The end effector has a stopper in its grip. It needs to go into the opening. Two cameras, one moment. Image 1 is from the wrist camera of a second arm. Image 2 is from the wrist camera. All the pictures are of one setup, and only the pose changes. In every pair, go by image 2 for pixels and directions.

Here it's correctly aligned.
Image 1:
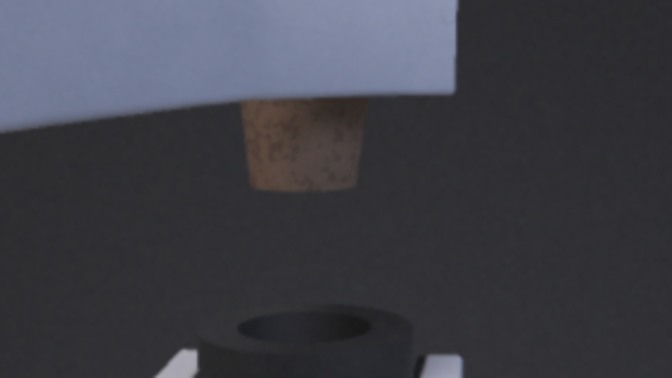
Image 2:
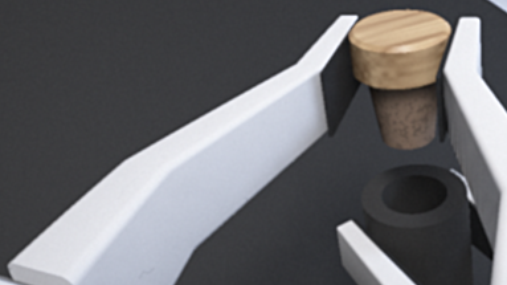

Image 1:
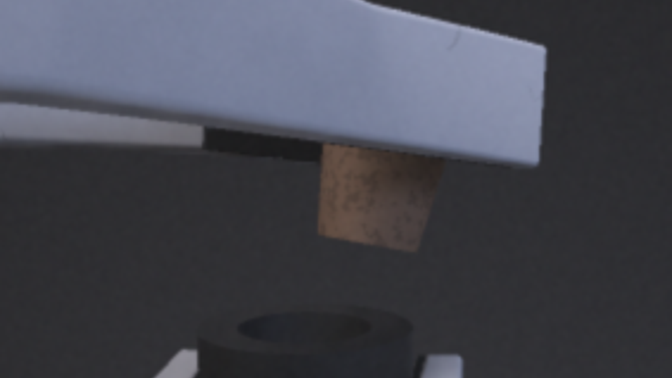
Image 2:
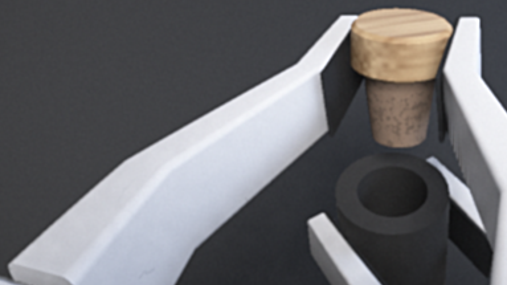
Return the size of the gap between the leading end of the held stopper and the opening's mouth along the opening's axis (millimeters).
9.6 mm
